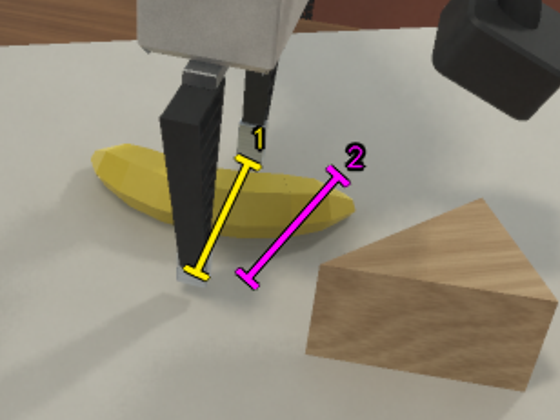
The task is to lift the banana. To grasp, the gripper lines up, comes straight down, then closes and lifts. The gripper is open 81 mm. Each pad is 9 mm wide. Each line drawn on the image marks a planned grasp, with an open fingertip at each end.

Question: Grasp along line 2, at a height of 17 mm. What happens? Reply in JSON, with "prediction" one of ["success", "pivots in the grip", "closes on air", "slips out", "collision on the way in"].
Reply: {"prediction": "slips out"}
